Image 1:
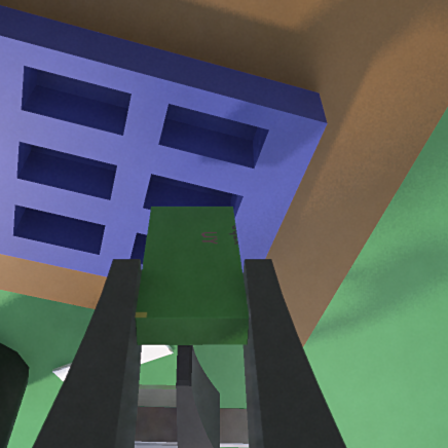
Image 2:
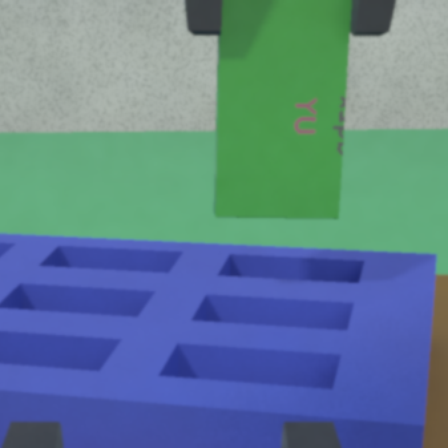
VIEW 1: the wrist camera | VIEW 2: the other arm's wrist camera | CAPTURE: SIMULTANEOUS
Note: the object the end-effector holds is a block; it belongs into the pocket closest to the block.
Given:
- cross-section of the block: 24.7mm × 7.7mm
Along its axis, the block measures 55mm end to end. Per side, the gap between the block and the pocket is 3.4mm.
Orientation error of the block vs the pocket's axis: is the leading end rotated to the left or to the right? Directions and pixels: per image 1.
Left
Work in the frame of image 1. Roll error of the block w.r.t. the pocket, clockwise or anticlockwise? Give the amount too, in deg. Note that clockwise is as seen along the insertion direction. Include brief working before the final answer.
Across its leading end, its midline runs from x=151, y=218 to x=232, y=217
Matched to the pocket, that would run from x=152, y=208 to x=231, y=226
So it's rolled about 15° anticlockwise
So: 15° anticlockwise
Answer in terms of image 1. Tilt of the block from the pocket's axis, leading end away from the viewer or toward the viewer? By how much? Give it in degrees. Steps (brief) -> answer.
If it were straight, the block would be seen about 37° from end-on
It's seen about 27° from end-on
Its tail end leans 37 - 27 = 10° toward the viewer, so its leading end points away from the viewer
So: 10° away
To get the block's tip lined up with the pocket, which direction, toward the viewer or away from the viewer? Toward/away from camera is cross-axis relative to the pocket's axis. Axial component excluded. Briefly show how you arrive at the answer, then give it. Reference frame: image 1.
Image 1: leading end at x=192, y=217, pocket at x=192, y=202
Image 2: leading end at x=275, y=215, pocket at x=273, y=311
Let g be the gap along the axis, d the offset away from image 1's camera, and s the offset to the right in image 1
s ≈ 0.4 mm
In image 1 it looks 4.7 mm out along the axis: 0.59 g + 0.81 d = 4.7
In image 2 it looks 19.3 mm out along the axis: 0.92 g - 0.39 d + 0.01 s = 19.3
Solving: g = 17.9 mm, d = -7.2 mm
So: Away
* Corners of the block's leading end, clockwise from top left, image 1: x=151, y=206, x=233, y=206, x=232, y=228, x=152, y=229
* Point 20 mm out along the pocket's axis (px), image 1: x=189, y=240
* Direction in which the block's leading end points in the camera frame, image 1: [-0.01, -0.50, 0.87]
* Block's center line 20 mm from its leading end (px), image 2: x=279, y=113
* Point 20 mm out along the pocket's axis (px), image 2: x=274, y=216
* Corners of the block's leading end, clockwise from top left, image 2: x=213, y=212, x=332, y=214, x=338, y=219, x=215, y=217
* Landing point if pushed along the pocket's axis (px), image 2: x=274, y=298
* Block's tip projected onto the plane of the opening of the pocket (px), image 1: x=195, y=184
